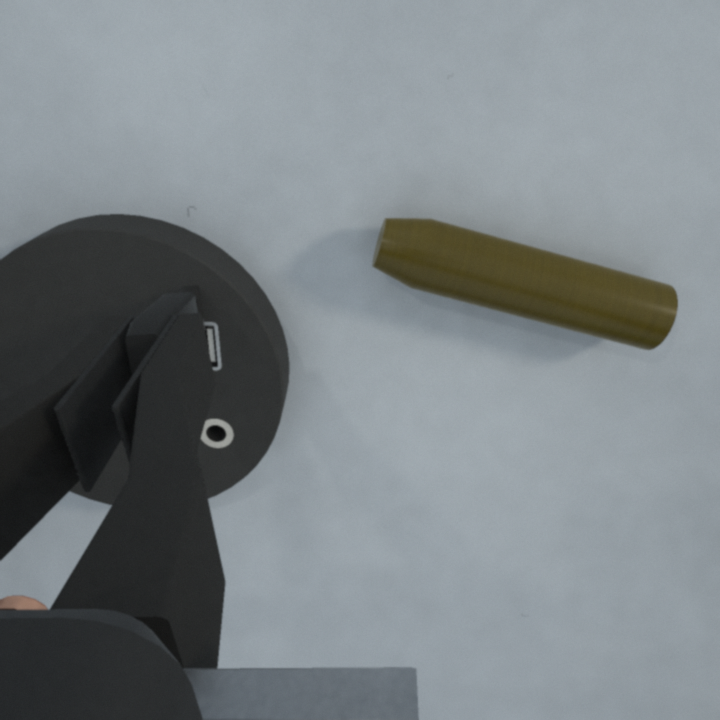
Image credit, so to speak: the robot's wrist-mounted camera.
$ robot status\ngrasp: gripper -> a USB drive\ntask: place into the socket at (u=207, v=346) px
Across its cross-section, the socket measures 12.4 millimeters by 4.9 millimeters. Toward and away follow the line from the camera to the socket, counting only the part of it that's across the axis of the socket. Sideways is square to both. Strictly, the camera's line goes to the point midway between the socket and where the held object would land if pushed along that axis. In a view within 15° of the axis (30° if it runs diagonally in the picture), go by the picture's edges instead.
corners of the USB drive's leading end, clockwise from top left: [181, 286], [199, 285], [205, 330], [188, 331]
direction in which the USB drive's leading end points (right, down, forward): [-0.03, -0.32, 0.95]
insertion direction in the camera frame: [0.01, -0.45, 0.89]
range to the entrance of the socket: 17.2 cm
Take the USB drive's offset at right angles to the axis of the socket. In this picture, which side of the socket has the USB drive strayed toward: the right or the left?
It has strayed toward the left.
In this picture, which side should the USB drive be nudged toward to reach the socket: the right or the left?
It should be nudged toward the right.
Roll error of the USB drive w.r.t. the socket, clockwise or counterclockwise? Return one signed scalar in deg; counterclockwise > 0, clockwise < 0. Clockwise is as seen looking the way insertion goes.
+4
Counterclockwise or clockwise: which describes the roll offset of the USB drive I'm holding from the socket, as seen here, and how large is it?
Counterclockwise, 4°.
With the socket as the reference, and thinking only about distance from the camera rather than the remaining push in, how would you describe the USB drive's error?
Closer to the camera than the target
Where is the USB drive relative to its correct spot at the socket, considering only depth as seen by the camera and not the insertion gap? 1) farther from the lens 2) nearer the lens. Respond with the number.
2
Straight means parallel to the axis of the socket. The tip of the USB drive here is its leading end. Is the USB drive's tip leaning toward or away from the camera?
It's leaning away from the camera.
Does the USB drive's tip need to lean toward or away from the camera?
It needs to lean toward the camera.
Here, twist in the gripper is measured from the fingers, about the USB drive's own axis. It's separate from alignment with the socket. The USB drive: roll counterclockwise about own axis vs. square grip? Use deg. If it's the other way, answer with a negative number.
0
